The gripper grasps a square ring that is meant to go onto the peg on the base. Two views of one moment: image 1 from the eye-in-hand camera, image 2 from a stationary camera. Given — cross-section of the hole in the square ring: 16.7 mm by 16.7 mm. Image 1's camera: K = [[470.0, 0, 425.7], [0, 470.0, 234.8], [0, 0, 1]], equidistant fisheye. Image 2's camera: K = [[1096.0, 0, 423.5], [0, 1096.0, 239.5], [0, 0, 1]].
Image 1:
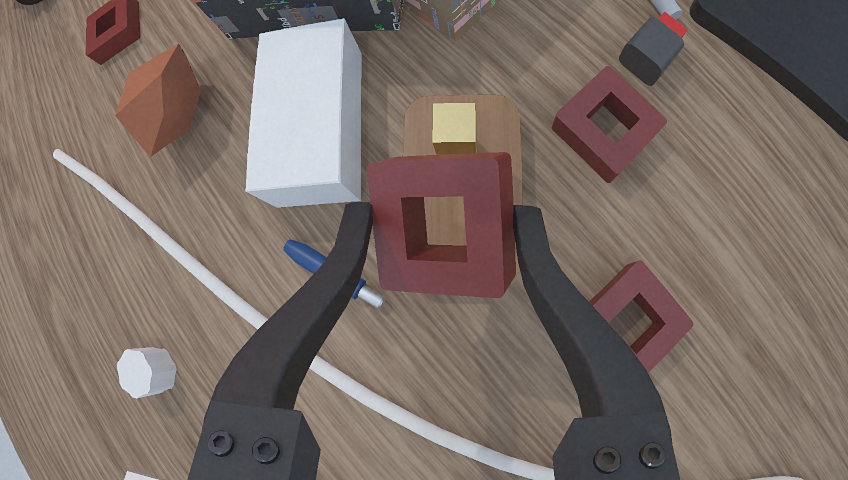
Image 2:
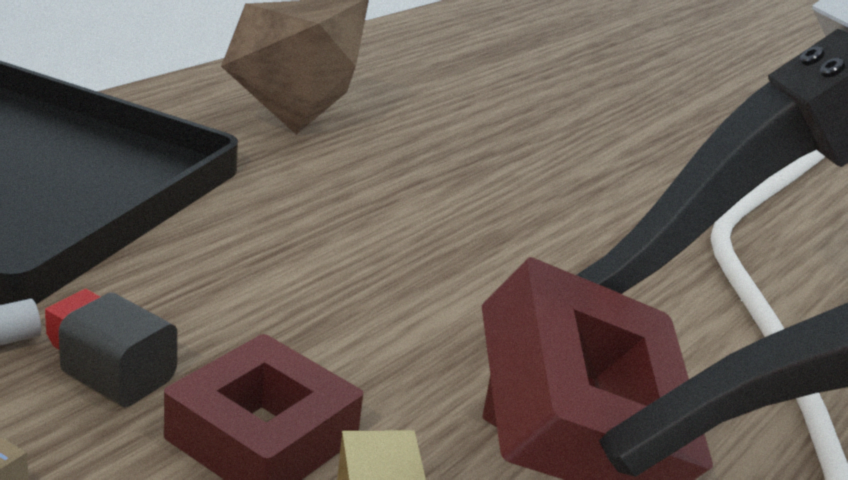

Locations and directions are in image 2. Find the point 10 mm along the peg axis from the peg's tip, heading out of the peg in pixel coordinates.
x=389, y=411
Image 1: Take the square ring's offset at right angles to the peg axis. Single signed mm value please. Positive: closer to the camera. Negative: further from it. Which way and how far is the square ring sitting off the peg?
32.4
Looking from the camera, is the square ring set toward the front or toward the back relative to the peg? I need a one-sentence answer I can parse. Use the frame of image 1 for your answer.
It is set toward the front.
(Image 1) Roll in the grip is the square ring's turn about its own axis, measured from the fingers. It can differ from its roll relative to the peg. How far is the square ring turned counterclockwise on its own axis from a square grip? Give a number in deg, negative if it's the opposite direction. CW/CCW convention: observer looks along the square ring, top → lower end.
6
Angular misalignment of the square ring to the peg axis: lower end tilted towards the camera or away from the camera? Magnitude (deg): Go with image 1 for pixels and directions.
Away, 21°
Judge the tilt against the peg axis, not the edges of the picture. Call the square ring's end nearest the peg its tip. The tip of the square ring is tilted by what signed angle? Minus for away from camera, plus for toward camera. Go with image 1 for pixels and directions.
-21°
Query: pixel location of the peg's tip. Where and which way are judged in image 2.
x=383, y=455
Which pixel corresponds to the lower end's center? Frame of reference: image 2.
x=567, y=403
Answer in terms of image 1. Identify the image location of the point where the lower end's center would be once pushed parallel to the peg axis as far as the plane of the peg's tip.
x=455, y=223
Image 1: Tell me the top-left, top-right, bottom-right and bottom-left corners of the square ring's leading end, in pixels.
x=391, y=157, x=511, y=151, x=516, y=278, x=402, y=272
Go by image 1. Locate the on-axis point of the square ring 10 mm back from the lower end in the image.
x=440, y=225
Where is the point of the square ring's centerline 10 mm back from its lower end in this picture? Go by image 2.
x=601, y=373
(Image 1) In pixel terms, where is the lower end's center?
x=452, y=216
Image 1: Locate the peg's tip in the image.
x=454, y=122
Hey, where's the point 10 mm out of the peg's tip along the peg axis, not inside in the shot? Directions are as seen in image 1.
x=452, y=109
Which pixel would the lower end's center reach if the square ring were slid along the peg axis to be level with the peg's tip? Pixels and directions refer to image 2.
x=555, y=451
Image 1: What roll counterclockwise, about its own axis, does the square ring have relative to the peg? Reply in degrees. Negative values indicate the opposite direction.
0
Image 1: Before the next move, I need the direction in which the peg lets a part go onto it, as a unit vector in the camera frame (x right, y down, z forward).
[0.12, 0.15, 0.98]
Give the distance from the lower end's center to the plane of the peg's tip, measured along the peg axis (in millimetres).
11.4 mm
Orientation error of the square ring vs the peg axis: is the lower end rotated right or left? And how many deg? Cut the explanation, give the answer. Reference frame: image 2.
Left, 27°
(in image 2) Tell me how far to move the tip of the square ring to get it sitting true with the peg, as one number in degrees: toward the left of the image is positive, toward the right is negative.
-27°
